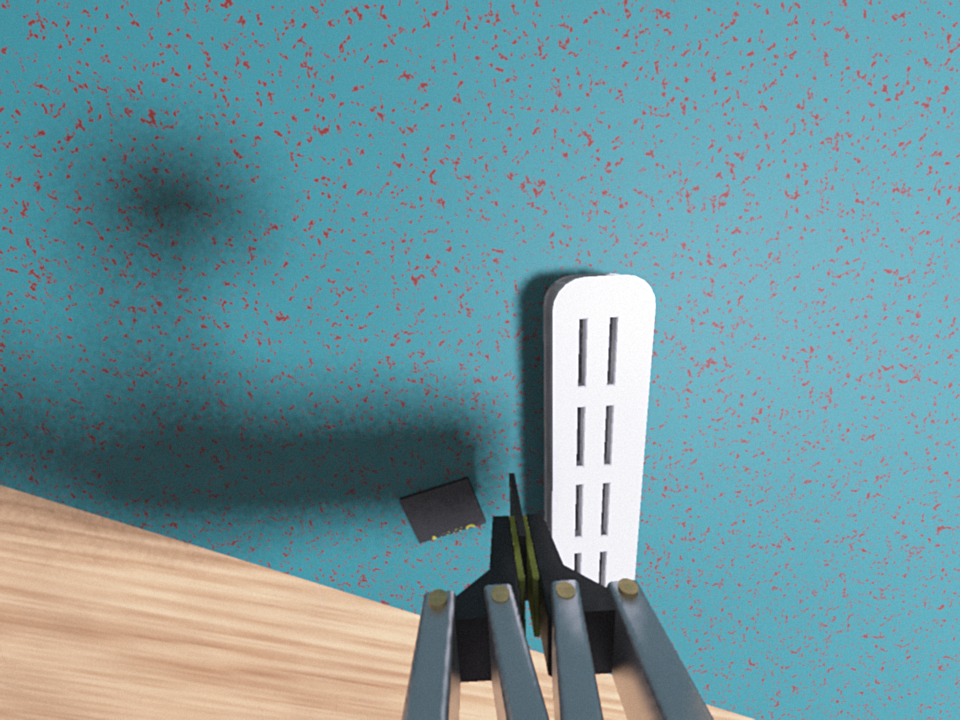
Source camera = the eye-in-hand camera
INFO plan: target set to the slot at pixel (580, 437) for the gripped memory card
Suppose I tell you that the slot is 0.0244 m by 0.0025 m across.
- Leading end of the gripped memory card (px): (512, 500)
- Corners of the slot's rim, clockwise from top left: (577, 407), (584, 407), (582, 466), (576, 467)
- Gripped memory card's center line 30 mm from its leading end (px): (522, 564)
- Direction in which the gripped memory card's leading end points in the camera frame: [-0.02, -0.27, 0.96]
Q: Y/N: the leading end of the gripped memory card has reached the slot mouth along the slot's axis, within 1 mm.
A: No
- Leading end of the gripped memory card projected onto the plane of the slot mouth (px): (511, 494)
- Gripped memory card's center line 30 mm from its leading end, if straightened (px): (522, 564)
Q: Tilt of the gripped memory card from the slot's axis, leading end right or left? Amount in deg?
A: 0°
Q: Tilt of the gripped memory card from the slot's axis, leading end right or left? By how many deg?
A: 0°
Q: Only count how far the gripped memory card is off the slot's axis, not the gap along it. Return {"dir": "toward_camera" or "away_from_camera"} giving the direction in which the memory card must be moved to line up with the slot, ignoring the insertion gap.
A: {"dir": "toward_camera"}
